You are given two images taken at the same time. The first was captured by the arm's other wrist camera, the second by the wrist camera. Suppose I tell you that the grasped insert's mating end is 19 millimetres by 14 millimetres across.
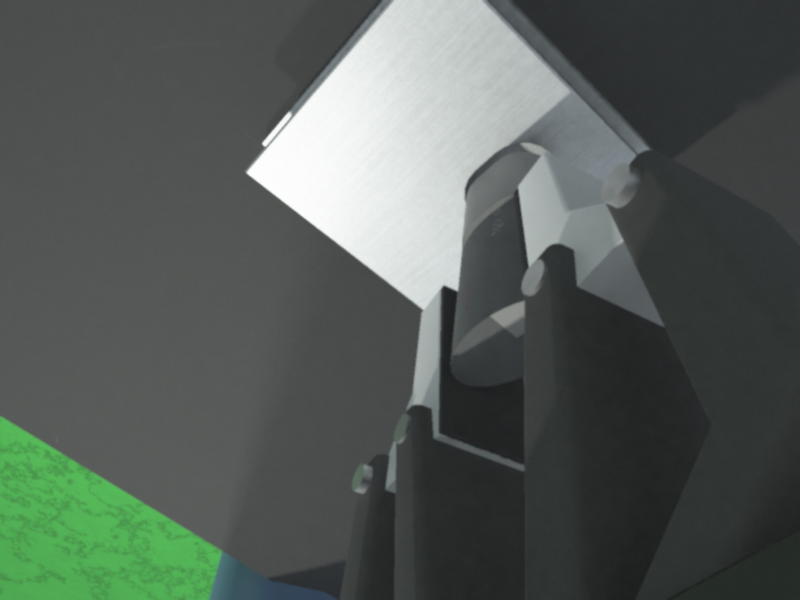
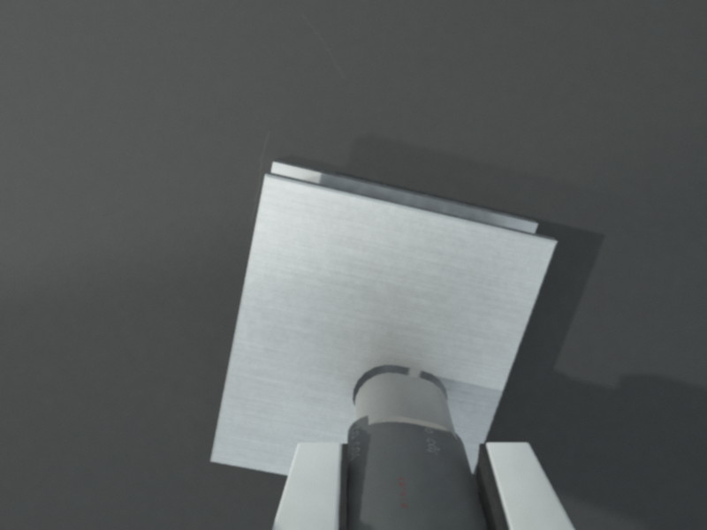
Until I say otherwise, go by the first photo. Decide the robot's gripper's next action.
It's lined up and straight, so guide it straight in.

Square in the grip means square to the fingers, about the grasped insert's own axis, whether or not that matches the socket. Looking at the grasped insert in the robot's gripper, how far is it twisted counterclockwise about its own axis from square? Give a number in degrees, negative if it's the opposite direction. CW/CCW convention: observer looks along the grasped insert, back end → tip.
-14
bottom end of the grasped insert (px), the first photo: [512, 191]
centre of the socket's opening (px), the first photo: [511, 186]
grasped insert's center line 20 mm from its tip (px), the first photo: [511, 250]
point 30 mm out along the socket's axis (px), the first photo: [511, 278]
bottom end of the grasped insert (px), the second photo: [400, 403]
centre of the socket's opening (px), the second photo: [400, 398]
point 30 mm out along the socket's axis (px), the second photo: [415, 498]
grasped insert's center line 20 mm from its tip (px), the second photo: [409, 466]
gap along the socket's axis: 2 mm
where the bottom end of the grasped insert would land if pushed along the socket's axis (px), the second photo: [400, 399]
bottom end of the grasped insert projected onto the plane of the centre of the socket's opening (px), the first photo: [512, 186]

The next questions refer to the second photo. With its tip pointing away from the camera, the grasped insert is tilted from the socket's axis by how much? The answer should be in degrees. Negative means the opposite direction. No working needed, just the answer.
0

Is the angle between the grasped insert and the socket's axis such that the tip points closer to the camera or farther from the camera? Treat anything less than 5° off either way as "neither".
neither
